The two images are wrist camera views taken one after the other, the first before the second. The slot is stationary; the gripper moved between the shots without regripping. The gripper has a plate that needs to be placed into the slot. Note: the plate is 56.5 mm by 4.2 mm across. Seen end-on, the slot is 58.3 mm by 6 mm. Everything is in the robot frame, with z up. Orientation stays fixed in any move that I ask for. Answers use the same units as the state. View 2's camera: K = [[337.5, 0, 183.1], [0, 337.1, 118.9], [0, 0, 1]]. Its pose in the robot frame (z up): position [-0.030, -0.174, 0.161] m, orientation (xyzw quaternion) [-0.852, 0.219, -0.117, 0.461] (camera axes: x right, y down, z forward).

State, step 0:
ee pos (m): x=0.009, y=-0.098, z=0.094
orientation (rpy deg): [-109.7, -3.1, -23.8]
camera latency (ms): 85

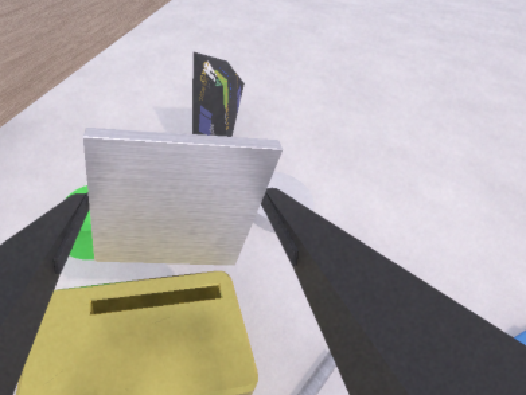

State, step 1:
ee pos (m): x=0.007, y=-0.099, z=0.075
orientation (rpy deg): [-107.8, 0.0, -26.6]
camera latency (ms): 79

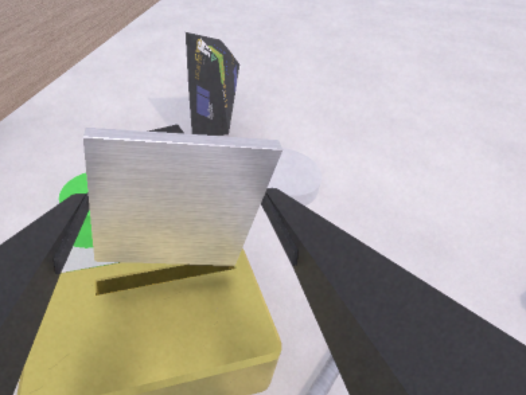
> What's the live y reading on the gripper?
-0.099 m
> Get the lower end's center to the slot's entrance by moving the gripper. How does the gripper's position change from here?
x=0.000, y=0.000, z=-0.010
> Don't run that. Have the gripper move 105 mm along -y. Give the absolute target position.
x=0.007, y=-0.204, z=0.075
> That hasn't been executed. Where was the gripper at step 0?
x=0.009, y=-0.098, z=0.094
